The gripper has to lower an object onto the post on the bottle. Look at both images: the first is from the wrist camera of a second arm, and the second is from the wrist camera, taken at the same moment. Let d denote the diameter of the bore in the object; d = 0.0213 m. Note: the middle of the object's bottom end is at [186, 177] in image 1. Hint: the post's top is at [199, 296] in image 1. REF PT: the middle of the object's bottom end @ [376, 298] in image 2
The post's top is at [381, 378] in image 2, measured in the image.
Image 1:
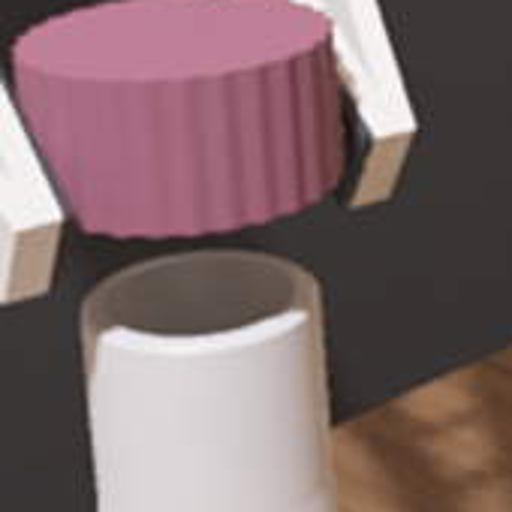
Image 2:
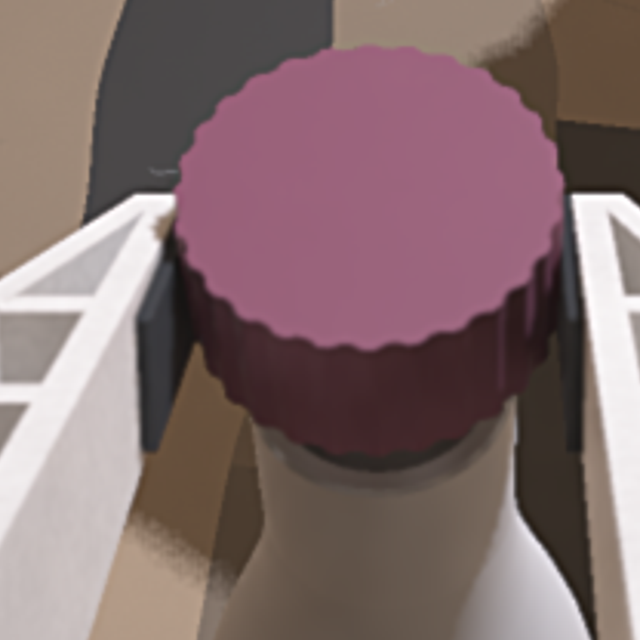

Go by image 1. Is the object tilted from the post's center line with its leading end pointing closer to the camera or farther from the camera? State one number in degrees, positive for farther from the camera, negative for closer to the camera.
0
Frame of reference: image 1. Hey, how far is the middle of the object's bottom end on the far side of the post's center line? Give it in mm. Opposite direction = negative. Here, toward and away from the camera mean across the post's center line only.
0.4
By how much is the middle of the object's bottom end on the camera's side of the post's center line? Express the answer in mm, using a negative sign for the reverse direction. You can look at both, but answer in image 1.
-0.4
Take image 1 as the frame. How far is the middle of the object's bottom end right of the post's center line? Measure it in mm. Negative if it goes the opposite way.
-0.2
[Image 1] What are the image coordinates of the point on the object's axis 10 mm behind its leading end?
[176, 57]
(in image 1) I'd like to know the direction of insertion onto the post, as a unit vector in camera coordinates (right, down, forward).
[0.07, 0.97, 0.23]
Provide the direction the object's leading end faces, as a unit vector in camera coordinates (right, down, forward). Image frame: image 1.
[0.07, 0.97, 0.22]
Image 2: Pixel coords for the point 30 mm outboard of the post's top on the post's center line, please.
[364, 99]
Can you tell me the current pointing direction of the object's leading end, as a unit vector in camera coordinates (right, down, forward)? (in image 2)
[0.01, 0.68, 0.73]
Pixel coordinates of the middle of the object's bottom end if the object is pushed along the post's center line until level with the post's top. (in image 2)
[382, 383]
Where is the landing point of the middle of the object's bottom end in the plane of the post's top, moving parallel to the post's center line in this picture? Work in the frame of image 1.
[196, 294]
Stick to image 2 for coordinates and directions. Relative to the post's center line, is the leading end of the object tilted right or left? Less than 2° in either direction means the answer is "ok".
ok
